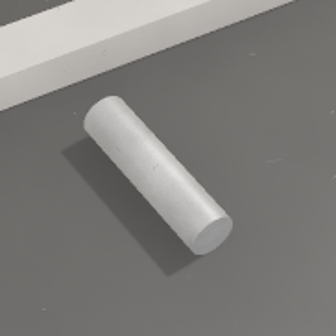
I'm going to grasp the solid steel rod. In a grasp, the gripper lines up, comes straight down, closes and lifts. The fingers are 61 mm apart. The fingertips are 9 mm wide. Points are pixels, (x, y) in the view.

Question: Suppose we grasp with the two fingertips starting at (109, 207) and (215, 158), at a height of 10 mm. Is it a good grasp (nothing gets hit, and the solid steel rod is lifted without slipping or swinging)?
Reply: Yes
